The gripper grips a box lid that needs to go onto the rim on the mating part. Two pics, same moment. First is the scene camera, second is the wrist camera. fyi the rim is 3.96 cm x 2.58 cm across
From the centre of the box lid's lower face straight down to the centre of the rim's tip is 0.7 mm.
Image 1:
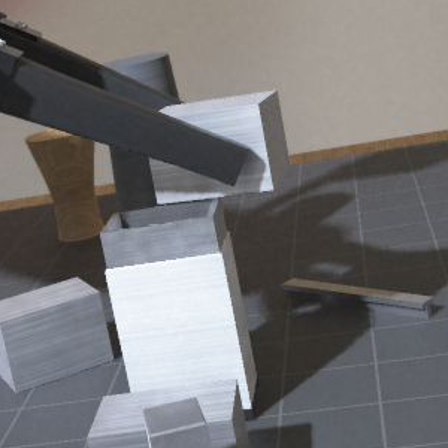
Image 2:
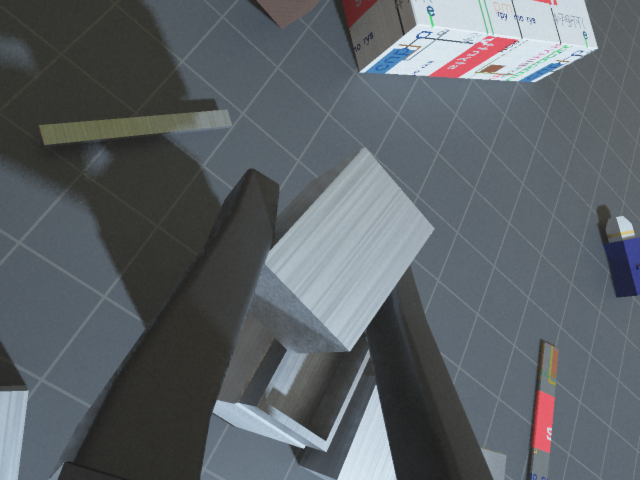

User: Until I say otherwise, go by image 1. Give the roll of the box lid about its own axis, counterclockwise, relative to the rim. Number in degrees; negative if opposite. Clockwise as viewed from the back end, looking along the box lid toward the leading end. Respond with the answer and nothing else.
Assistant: -10
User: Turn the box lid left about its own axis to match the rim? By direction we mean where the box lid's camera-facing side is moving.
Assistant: no
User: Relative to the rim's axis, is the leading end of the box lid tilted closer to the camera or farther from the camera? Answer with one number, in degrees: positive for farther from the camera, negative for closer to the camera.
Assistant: -2
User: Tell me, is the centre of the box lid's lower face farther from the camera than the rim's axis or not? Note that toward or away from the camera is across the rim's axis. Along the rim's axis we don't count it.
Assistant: yes
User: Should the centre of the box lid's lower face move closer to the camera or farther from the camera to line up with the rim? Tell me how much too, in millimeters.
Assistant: closer, 19.0 mm
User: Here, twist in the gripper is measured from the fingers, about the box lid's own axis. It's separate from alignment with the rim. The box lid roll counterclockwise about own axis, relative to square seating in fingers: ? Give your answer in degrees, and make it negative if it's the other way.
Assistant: -19
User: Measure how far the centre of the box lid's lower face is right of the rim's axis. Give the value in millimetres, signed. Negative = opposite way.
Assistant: 24.4
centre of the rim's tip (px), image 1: (161, 215)
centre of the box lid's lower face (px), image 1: (225, 187)
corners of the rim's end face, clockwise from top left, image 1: (113, 213), (220, 197), (212, 216), (99, 233)
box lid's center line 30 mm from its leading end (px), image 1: (210, 107)
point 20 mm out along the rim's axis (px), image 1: (150, 160)
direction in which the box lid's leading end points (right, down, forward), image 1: [0.19, 0.97, 0.17]
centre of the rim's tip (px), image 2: (324, 366)
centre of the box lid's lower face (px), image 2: (300, 264)
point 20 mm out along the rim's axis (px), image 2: (363, 368)
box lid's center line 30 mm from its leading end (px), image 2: (355, 243)
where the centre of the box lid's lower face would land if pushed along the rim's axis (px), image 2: (298, 264)
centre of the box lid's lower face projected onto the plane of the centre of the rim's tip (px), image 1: (225, 189)
